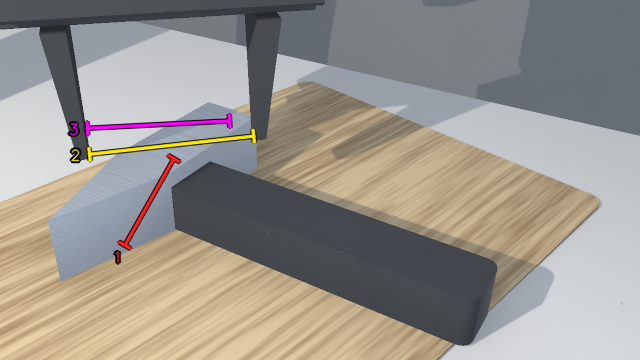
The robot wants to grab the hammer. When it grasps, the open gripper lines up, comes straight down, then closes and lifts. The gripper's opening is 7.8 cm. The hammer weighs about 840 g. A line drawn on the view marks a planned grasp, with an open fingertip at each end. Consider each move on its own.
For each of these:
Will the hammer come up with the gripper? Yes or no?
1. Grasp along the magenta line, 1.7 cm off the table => No
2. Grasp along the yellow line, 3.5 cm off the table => No
